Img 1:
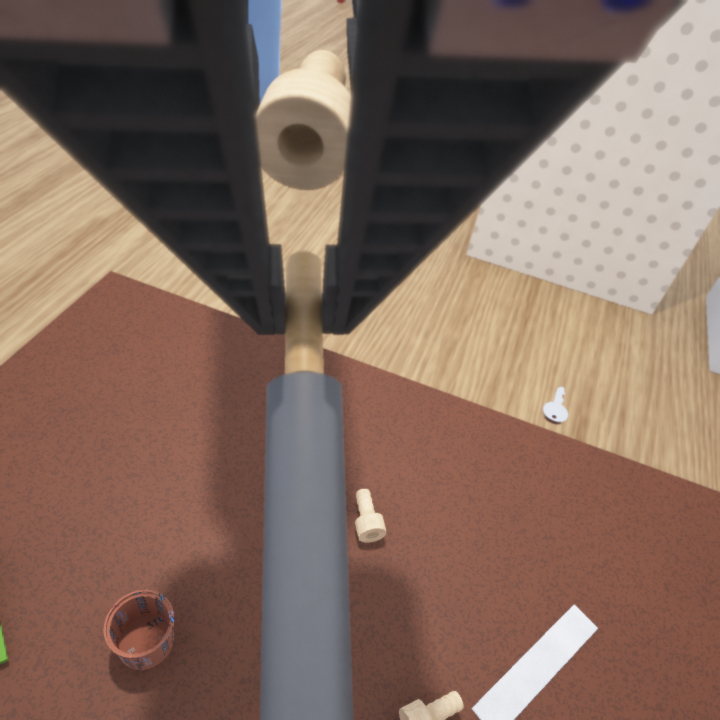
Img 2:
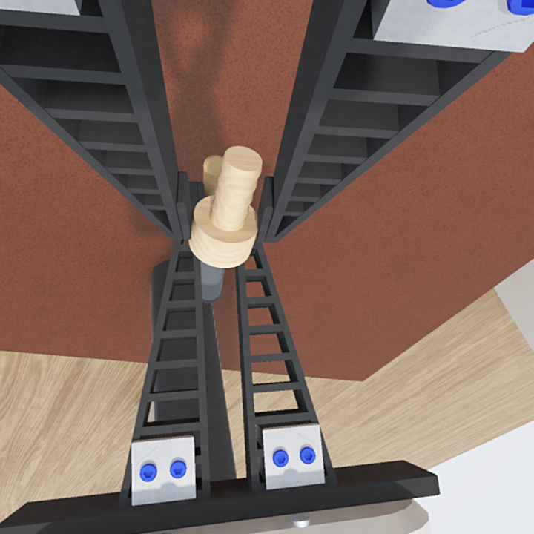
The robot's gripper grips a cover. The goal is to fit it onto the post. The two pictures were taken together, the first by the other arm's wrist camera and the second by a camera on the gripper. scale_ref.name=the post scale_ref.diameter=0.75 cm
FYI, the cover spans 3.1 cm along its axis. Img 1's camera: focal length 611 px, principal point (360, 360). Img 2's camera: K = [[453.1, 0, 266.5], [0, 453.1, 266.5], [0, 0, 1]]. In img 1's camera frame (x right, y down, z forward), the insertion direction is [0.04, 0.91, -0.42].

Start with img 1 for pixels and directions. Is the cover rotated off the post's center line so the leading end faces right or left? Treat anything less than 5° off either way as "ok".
left
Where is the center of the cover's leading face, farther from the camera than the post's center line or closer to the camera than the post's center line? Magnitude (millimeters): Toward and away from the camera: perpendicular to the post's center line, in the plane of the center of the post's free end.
28.9 mm closer
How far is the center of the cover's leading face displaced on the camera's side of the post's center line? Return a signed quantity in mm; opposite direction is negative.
28.9
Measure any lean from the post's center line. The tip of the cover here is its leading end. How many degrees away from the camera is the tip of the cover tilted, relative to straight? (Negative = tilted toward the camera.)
-17°
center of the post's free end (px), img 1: (303, 256)
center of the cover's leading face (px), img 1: (300, 146)
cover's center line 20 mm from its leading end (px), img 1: (316, 95)
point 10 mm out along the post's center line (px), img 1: (303, 218)
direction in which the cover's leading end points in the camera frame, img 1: [-0.09, 0.73, -0.68]
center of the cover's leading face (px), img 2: (220, 243)
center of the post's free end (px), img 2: (215, 162)
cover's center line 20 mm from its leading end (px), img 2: (234, 192)
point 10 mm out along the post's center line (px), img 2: (216, 143)
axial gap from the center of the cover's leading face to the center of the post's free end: 3.0 mm
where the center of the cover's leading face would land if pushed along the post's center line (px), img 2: (219, 247)
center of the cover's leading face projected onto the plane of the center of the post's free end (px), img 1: (300, 159)
